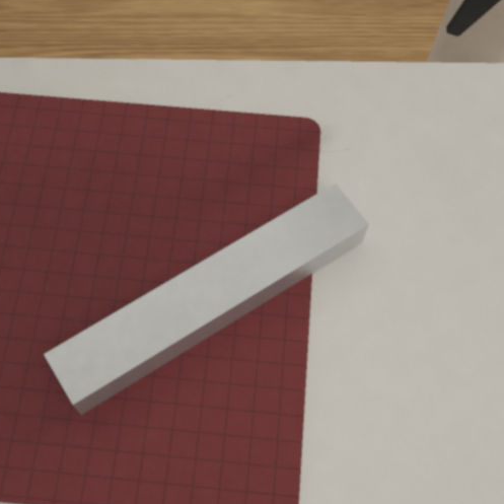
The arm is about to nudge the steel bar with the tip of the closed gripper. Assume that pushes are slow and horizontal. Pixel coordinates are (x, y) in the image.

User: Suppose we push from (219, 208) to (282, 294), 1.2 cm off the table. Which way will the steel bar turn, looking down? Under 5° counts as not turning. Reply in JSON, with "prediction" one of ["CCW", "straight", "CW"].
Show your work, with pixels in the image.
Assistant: In the image, it goes mostly down.
The center of mass is at (213, 294).
The push's line passes right of the center of mass.
Pushing down, right of the center of mass, turns it clockwise.
Answer: {"prediction": "CW"}
